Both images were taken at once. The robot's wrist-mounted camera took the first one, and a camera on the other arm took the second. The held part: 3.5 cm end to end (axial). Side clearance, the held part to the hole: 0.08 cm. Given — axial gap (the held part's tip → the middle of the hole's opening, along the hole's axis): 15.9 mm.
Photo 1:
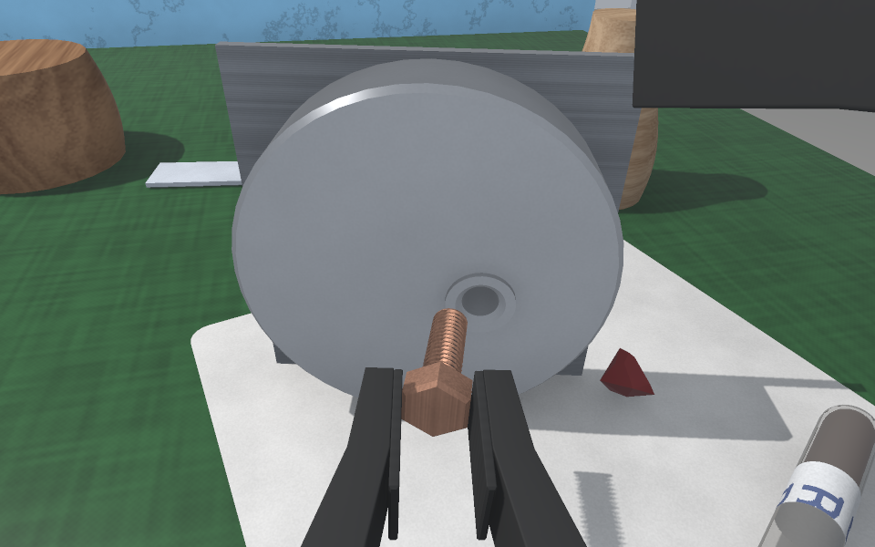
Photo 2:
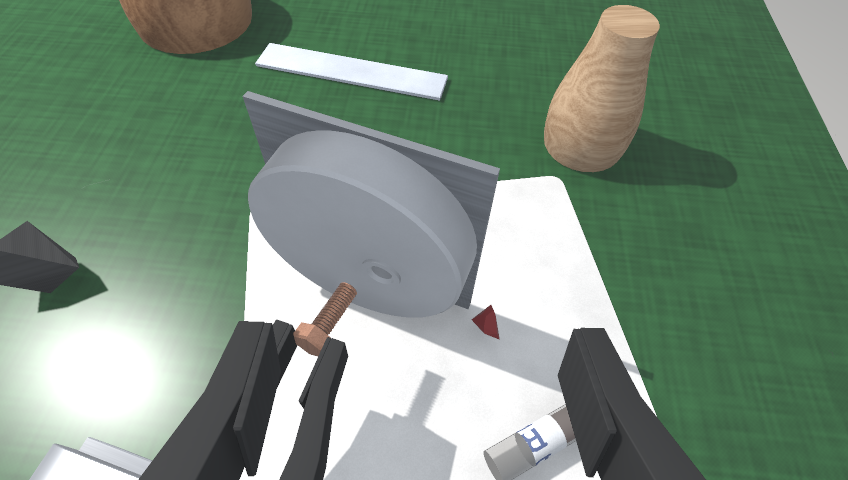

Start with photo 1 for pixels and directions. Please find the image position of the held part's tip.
(450, 321)
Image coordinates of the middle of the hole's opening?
(480, 305)
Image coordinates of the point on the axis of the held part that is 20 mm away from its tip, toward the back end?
(442, 368)
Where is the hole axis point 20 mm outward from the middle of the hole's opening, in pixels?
(482, 349)
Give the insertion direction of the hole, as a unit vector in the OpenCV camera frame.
[0.04, -0.57, 0.82]
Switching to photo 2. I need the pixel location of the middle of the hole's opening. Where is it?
(380, 275)
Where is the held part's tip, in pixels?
(348, 288)
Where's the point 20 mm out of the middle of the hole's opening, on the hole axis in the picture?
(363, 307)
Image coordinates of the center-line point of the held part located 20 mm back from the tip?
(326, 320)
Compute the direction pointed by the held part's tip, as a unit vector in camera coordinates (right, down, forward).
[0.44, -0.70, 0.56]
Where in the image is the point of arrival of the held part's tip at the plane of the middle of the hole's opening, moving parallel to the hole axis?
(363, 263)
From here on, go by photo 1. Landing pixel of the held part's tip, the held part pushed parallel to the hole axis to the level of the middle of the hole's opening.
(451, 288)
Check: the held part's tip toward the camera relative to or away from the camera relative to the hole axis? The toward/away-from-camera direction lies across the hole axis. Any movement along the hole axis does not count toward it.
Toward
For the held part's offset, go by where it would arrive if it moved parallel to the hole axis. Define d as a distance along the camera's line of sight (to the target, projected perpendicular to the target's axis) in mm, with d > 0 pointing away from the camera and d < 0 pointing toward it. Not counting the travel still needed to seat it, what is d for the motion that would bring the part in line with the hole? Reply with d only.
7
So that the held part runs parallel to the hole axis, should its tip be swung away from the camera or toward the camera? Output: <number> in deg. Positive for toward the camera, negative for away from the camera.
4
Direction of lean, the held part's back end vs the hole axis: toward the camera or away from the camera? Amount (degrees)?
4 degrees toward
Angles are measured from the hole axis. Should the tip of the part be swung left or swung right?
It should be swung left.
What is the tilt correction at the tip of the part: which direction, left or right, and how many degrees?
Left, 4°
